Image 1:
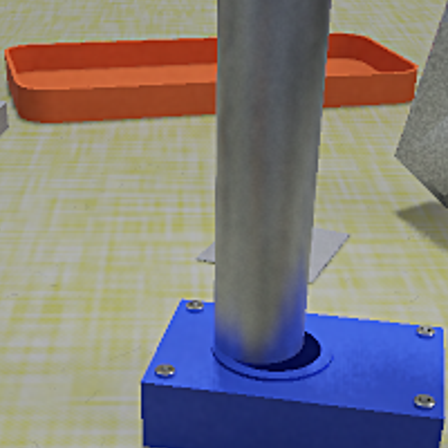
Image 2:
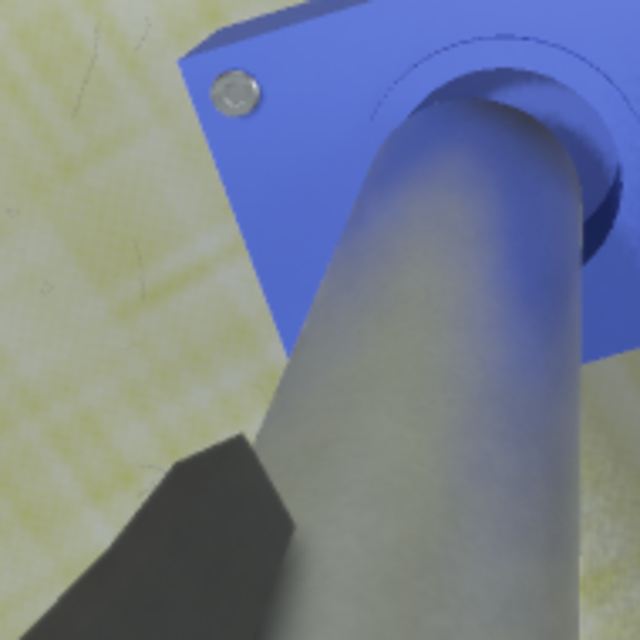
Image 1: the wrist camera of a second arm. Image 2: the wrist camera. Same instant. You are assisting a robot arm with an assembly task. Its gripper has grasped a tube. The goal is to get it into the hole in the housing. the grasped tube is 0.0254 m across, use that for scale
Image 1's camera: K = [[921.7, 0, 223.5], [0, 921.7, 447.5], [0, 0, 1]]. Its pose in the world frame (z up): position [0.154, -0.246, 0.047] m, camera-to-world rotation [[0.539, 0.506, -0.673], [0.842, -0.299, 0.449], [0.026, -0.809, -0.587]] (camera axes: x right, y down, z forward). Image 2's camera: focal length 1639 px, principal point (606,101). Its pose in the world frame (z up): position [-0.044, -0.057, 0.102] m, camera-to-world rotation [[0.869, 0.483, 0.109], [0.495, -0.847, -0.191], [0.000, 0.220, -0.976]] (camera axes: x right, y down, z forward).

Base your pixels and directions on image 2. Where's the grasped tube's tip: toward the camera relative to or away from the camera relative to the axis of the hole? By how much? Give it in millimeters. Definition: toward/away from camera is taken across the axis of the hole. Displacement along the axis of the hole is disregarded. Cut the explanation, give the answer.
away, 2.8 mm
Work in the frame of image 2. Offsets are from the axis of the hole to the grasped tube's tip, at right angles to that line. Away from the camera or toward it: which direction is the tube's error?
Away from the camera.
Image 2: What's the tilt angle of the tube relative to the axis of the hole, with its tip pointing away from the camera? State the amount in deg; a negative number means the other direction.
-2
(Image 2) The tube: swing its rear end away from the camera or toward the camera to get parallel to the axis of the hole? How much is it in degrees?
toward, 2°
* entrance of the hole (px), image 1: (272,346)
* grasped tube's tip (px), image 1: (258,339)
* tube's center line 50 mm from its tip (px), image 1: (266,167)
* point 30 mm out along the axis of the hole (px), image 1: (279,247)
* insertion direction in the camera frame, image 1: [-0.03, 0.81, 0.59]
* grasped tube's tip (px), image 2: (473,203)
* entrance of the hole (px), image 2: (505,182)
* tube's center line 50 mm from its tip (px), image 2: (435,389)
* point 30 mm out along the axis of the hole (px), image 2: (487,263)
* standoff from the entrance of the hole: 2.3 mm
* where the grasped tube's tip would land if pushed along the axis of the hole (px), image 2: (474,198)
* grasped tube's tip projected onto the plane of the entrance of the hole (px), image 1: (258,346)
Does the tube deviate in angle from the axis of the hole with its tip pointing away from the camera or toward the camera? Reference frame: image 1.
away
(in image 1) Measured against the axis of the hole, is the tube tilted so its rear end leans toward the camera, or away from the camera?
toward
